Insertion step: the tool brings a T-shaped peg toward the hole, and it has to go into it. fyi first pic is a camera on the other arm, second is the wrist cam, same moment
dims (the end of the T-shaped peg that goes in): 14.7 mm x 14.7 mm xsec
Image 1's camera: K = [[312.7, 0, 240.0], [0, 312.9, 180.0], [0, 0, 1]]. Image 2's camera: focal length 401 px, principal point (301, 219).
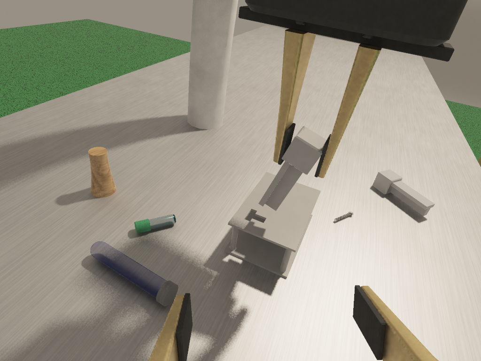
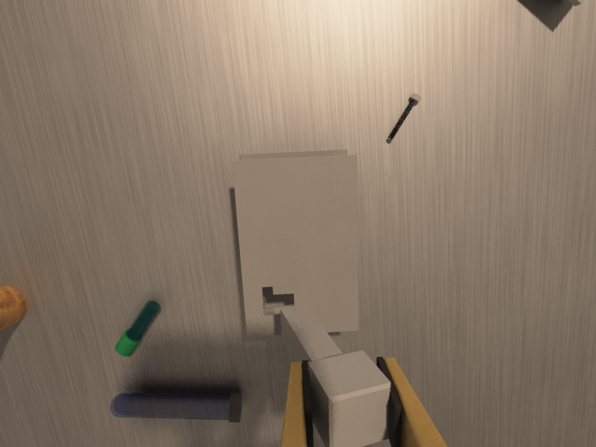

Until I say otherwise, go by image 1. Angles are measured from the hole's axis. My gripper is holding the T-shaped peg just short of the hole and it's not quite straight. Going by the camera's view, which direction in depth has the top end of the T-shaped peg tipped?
Toward the camera

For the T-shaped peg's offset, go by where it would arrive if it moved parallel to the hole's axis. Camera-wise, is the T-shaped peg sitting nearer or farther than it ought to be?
nearer

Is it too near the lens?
Yes

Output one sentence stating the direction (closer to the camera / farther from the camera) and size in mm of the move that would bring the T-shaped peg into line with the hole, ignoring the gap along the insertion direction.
Move it 3.0 mm farther from the camera.

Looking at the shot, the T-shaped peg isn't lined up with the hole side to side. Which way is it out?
Right

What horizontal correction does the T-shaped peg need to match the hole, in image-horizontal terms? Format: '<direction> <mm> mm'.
left 8.1 mm

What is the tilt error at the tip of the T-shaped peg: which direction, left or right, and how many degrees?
Left, 16°

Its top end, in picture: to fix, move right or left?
left

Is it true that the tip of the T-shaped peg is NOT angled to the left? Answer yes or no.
no
